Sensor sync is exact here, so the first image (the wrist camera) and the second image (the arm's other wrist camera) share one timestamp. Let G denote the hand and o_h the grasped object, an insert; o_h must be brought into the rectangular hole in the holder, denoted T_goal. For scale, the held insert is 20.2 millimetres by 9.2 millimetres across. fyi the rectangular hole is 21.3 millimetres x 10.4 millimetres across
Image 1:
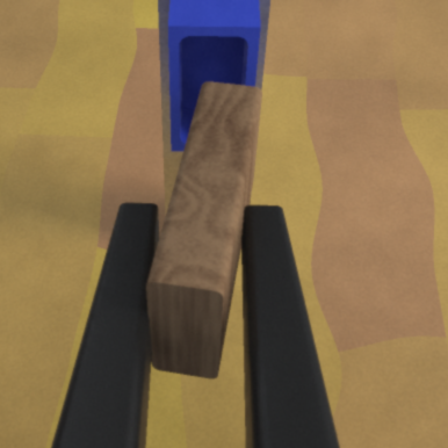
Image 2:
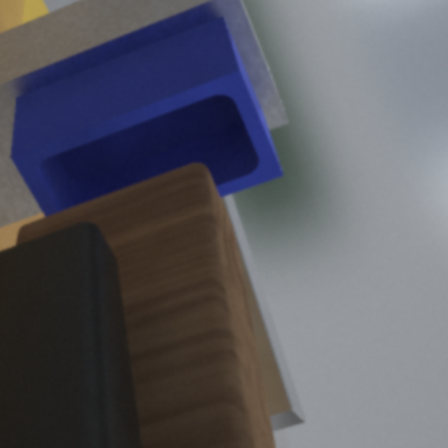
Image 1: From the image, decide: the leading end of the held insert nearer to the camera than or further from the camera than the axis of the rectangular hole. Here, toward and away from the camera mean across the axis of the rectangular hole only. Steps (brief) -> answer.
Image 1: tip at (228, 136), rectangular hole at (212, 94)
Image 2: tip at (125, 232), rectangular hole at (147, 166)
Let g be the gap along the axis, d the offset away from image 1's camera, and s the offset to the right in image 1
s ≈ 2.7 mm
In image 1 it looks 6.5 mm out along the axis: 0.62 g + 0.79 d - 0.01 s = 6.5
In image 2 it looks -3.0 mm across the axis (right is positive): -0.95 d + 0.32 s = -3.0
Solving: g = 5.3 mm, d = 4.1 mm
Answer: Further
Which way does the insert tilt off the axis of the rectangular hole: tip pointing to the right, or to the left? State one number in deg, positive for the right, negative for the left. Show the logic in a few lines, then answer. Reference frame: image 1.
Tip at (228, 136)
30 mm back along its center line: (196, 282)
If it were straight, that would be at (230, 286)
The difference has a component of 34.5 px to the left
At about 7.46 px/mm, that's 34.5 / 7.46 = 4.6 mm
Its tail end leans asin(4.6 / 30) = 9° that way, so its tip points to the right
Answer: 9
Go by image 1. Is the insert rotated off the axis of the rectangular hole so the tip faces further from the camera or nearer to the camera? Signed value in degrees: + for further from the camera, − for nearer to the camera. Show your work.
If it were straight, the insert would be seen about 41° from end-on
It's seen about 41° from end-on
Its tail end leans 41 - 41 = 0°
Answer: 0
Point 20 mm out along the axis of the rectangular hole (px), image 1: (211, 183)
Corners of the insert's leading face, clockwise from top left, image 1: (201, 80), (263, 87), (253, 185), (199, 178)
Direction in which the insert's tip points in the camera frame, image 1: [0.19, -0.77, 0.60]
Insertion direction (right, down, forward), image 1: [0.04, -0.79, 0.61]
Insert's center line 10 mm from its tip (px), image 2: (124, 289)
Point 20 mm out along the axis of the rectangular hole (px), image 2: (163, 302)
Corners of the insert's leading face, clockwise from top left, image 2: (14, 228), (203, 159), (237, 236), (52, 300)
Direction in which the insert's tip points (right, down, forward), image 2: [0.06, -0.39, 0.92]
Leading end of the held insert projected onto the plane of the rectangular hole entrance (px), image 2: (122, 199)
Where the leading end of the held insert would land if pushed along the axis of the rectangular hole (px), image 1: (228, 114)
